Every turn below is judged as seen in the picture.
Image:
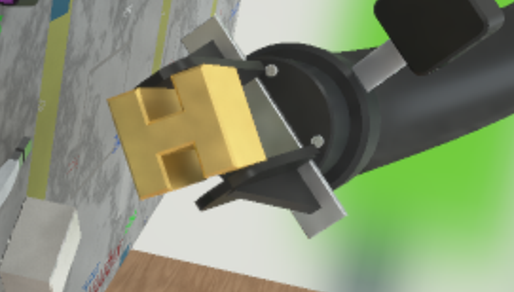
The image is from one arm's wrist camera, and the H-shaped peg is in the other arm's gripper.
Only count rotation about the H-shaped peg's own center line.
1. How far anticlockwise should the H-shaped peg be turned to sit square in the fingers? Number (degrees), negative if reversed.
+15

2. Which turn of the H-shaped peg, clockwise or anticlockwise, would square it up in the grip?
Anticlockwise
